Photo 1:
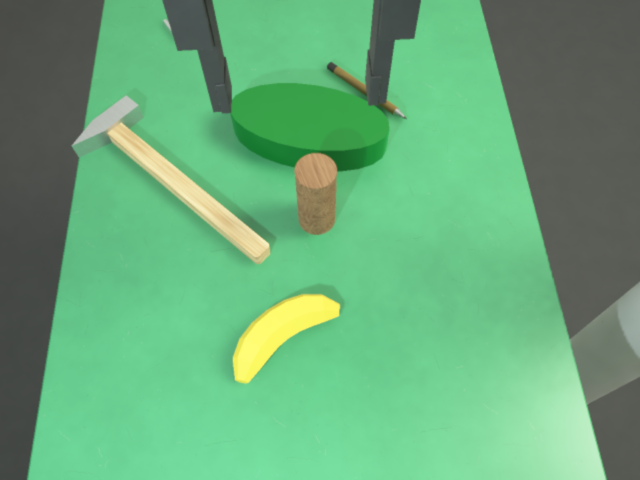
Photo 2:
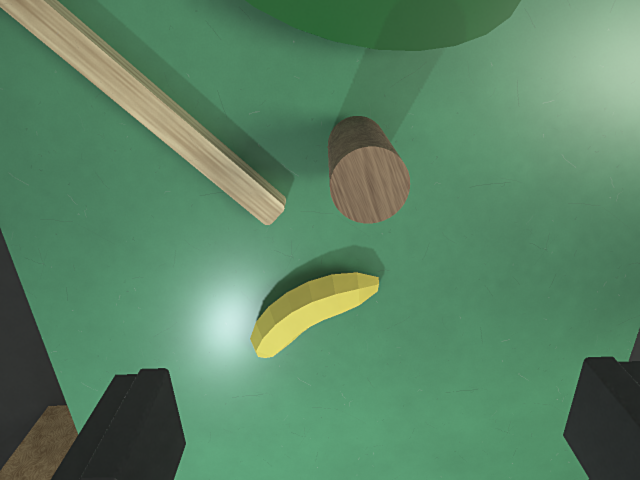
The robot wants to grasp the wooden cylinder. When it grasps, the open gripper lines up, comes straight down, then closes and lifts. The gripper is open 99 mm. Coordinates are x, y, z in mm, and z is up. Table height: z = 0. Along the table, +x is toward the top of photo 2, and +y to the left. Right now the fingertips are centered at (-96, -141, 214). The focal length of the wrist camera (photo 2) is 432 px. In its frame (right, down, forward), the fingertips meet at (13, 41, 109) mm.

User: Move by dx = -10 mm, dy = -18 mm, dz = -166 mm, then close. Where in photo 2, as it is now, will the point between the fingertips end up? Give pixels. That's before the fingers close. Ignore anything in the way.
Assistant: (373, 207)

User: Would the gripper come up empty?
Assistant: Yes

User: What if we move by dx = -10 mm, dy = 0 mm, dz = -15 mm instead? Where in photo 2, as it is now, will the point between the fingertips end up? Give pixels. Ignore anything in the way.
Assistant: (365, 388)

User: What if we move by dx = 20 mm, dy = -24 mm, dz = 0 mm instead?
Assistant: (480, 339)

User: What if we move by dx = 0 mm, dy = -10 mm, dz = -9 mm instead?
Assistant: (407, 378)

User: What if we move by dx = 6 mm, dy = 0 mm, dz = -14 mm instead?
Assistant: (368, 348)

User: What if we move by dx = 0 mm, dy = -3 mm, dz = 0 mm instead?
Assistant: (384, 402)
